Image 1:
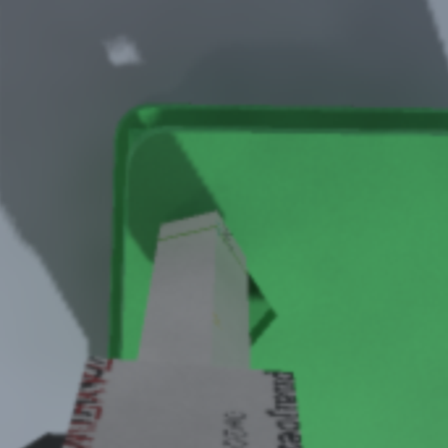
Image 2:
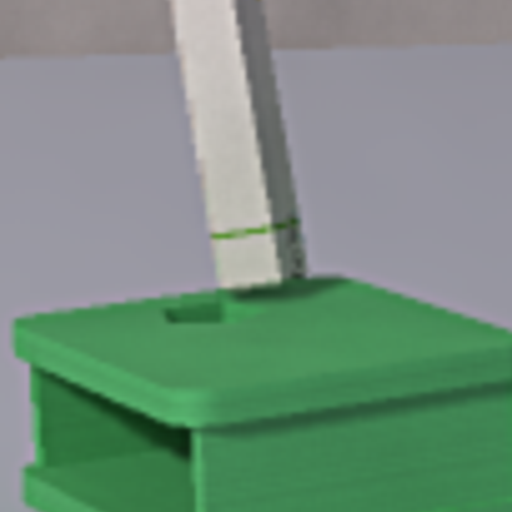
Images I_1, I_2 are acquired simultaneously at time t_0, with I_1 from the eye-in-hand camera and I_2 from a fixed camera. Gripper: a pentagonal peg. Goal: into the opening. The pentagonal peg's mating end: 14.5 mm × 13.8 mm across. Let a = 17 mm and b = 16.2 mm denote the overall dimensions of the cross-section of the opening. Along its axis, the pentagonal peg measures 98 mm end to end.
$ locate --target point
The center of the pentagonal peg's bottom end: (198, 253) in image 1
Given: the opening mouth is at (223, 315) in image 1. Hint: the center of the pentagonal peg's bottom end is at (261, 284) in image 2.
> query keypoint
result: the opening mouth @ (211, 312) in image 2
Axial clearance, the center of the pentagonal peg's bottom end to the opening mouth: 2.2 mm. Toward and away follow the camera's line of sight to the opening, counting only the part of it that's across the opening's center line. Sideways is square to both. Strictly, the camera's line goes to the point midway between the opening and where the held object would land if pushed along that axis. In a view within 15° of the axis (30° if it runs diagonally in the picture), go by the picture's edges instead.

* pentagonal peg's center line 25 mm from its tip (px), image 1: (194, 309)
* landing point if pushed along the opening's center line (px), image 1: (196, 249)
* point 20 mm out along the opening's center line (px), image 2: (205, 185)
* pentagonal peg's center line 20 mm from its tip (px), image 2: (239, 159)
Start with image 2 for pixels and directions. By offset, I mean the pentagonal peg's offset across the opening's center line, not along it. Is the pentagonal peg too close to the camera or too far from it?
Too far
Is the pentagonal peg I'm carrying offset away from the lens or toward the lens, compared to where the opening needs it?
It's offset away from the lens.
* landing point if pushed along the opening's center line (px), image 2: (262, 298)
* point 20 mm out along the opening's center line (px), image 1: (245, 357)
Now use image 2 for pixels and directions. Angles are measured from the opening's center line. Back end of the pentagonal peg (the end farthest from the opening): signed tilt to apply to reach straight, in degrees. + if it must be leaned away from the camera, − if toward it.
-7.2°
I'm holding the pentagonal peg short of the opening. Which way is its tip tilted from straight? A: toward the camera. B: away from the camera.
A
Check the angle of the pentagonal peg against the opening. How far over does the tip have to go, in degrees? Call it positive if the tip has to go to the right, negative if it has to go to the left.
-6.8°
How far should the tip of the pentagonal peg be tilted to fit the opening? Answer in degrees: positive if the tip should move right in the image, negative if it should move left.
-6.8°
